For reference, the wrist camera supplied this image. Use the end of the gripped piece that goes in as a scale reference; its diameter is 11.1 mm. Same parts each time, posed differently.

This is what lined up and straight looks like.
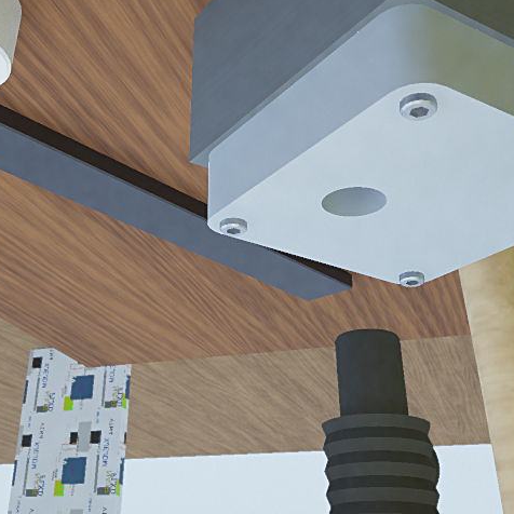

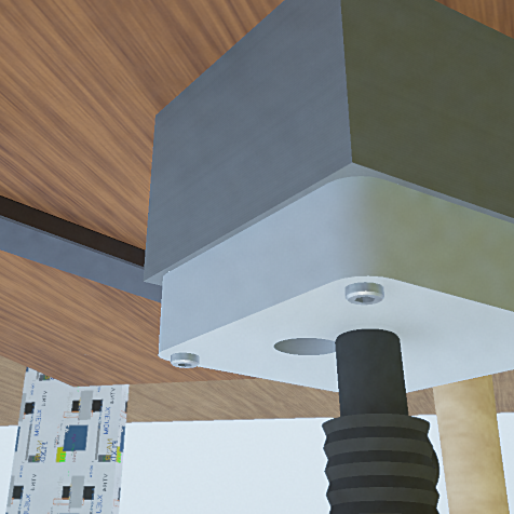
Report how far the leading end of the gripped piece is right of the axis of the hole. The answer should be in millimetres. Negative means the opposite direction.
10.6
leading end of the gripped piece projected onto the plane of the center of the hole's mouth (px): [366, 336]
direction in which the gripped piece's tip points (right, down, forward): [0.03, -0.84, 0.54]
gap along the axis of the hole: 0.4 mm

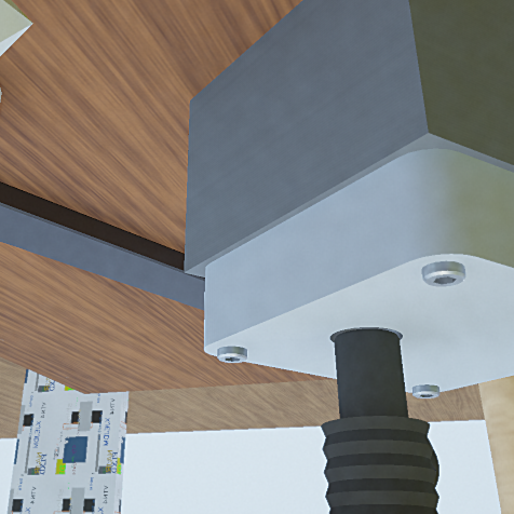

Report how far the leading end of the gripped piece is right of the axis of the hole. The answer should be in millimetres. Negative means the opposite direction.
0.1
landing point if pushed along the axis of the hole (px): [366, 336]
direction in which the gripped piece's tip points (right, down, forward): [0.02, -0.86, 0.51]
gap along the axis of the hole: 0.2 mm

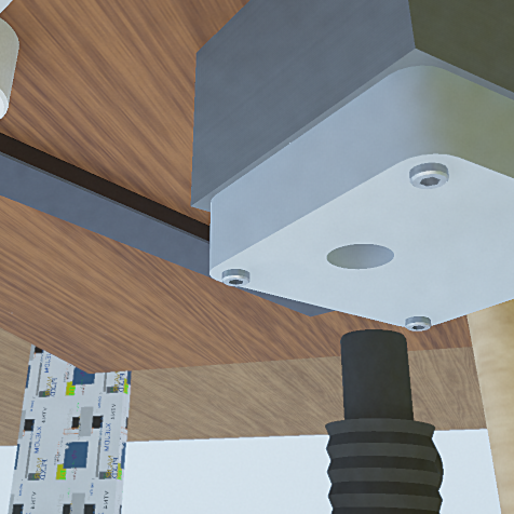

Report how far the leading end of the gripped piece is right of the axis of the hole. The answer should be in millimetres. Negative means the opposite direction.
1.0
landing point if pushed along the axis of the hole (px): [364, 248]
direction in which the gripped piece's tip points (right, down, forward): [0.05, -0.87, 0.49]
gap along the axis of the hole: 16.4 mm

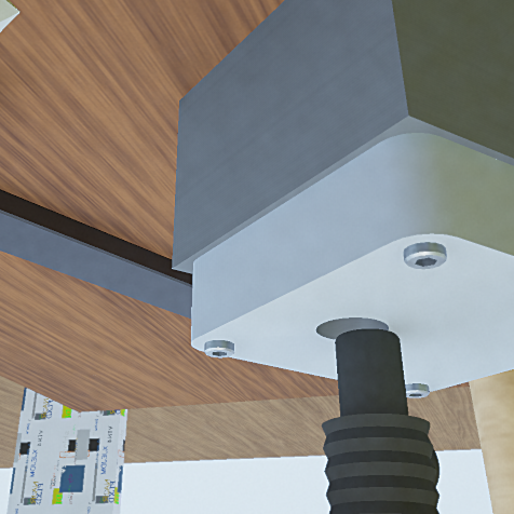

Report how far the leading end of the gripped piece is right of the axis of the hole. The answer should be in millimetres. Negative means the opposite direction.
2.4
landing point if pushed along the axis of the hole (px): [366, 332]
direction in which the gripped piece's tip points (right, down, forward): [0.03, -0.84, 0.54]
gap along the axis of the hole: 1.1 mm

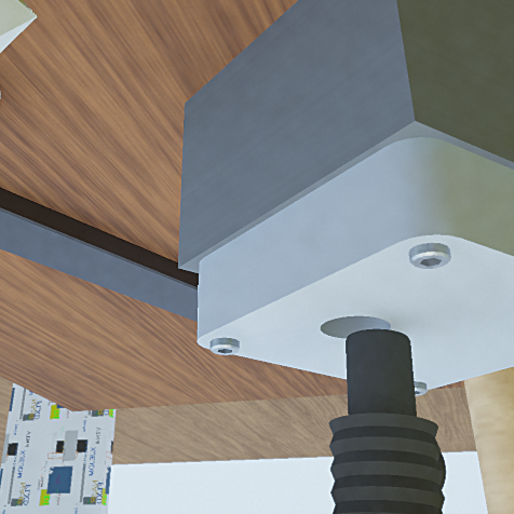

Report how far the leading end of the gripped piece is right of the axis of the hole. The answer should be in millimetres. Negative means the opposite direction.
3.7
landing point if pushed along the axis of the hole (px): [376, 324]
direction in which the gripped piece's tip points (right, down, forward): [0.08, -0.84, 0.54]
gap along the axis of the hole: 2.6 mm

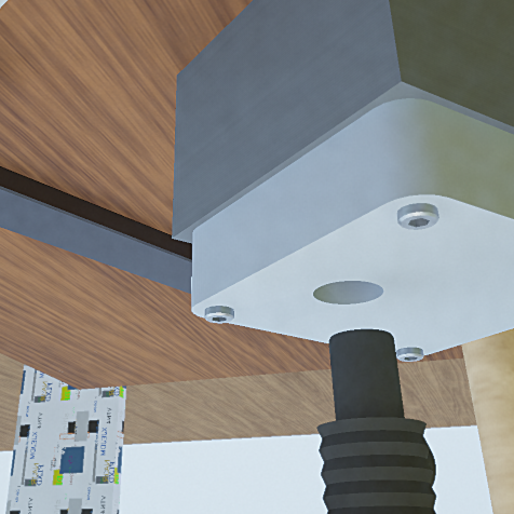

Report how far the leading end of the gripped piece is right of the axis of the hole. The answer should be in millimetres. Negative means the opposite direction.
1.4
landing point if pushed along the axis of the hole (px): [356, 291]
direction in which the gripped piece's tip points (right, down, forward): [0.00, -0.87, 0.50]
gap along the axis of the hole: 8.2 mm

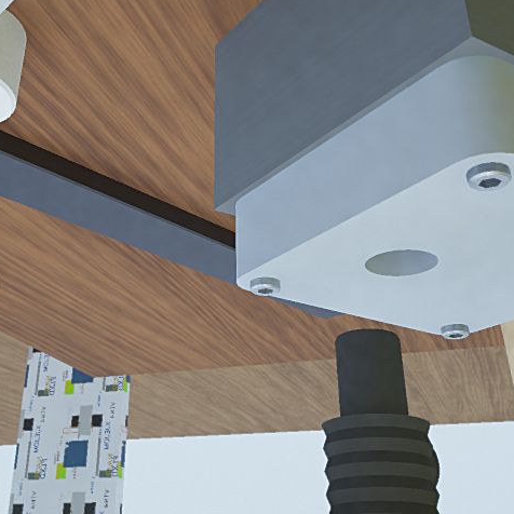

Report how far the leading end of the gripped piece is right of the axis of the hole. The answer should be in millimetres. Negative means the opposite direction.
-7.2
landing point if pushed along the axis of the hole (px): [361, 277]
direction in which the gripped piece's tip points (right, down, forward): [0.03, -0.84, 0.54]
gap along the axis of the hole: 11.0 mm
